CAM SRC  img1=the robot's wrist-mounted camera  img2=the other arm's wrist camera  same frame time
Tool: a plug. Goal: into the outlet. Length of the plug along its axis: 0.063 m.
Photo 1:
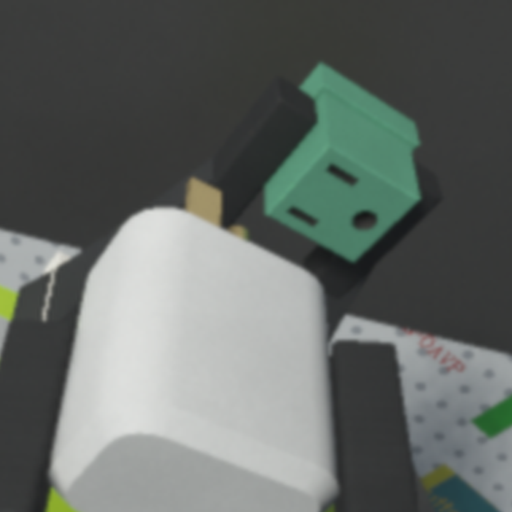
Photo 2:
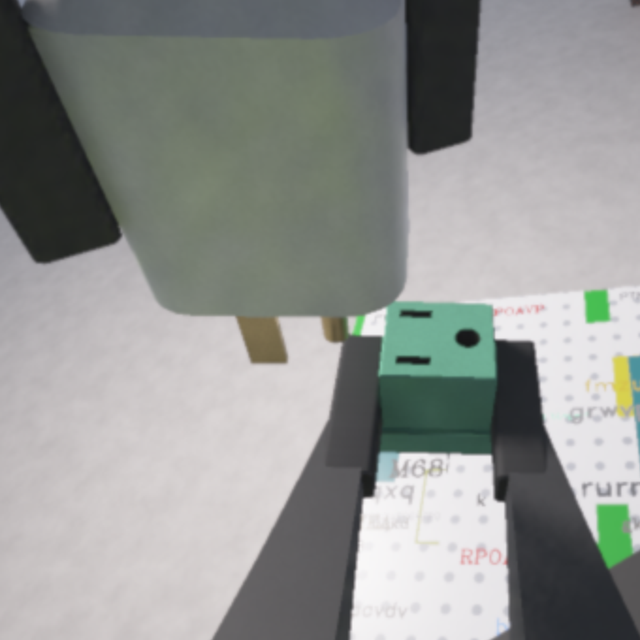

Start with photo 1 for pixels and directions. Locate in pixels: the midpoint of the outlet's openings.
(342, 207)
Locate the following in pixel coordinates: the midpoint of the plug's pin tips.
(210, 220)
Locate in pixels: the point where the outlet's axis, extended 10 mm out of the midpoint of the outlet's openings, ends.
(345, 239)
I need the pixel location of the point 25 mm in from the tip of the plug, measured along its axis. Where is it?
(204, 314)
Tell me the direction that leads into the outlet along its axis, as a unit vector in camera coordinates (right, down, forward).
[0.03, -0.71, 0.70]
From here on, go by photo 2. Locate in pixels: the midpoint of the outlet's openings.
(439, 337)
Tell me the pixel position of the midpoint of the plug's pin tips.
(304, 335)
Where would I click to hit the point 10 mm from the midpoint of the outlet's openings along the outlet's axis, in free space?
(440, 303)
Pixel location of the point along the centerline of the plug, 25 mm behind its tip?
(281, 227)
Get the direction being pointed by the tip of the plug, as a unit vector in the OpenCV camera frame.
[-0.02, 0.66, 0.75]
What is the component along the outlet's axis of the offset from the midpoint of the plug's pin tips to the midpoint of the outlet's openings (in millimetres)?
11.3
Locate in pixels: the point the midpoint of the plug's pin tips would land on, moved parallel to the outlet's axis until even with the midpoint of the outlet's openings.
(312, 372)
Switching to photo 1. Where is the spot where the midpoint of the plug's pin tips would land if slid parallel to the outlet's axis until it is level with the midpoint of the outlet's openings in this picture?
(212, 184)
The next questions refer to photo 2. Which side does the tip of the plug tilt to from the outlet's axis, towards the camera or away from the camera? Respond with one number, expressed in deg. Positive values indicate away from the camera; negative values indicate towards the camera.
0
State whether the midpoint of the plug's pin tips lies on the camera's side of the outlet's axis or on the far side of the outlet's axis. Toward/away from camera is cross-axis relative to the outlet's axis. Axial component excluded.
Camera's side
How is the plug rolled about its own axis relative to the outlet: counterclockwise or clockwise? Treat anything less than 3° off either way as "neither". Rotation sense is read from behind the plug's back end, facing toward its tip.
neither
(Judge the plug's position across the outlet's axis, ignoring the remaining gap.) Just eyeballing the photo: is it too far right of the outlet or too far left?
It's too far left.
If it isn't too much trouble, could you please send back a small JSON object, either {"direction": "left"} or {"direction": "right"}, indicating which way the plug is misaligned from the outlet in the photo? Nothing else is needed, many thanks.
{"direction": "left"}
